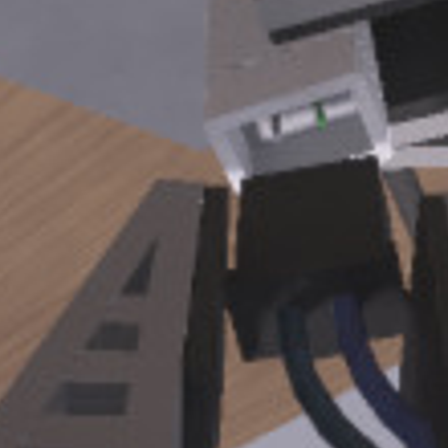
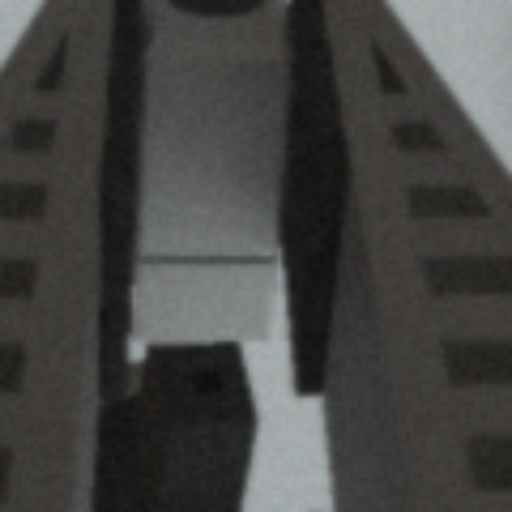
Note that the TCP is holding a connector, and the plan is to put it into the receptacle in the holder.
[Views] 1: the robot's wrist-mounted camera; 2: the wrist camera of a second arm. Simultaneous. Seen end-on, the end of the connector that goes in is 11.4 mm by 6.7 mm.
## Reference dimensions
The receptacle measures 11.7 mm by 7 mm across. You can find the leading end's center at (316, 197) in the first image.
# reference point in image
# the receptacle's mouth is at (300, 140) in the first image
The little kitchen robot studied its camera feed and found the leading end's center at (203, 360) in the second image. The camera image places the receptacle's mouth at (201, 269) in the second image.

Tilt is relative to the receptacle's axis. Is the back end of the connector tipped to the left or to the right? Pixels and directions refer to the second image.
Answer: left

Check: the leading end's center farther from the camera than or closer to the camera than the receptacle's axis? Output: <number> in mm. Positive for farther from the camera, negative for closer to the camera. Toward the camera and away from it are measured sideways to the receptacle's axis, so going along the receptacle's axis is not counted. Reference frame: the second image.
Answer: -0.8

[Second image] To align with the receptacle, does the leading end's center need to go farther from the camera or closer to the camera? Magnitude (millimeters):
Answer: 0.8 mm farther

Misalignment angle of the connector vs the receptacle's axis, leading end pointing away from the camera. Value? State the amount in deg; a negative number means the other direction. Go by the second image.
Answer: -1.1

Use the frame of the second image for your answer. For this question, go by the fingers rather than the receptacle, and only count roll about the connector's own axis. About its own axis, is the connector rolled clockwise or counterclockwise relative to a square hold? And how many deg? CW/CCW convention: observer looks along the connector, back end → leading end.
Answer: 14.7° counterclockwise

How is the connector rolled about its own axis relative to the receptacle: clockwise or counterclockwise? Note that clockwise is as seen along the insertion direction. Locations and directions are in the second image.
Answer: clockwise
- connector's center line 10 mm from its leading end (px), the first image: (317, 271)
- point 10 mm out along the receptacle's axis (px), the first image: (306, 212)
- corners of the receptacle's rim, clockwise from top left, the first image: (223, 131), (349, 89), (374, 150), (252, 190)
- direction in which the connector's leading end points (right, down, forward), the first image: [-0.05, -0.45, 0.89]
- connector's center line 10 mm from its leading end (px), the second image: (187, 455)
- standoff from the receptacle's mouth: 8.0 mm
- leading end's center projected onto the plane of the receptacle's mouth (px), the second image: (207, 278)
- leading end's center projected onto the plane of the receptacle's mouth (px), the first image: (311, 141)
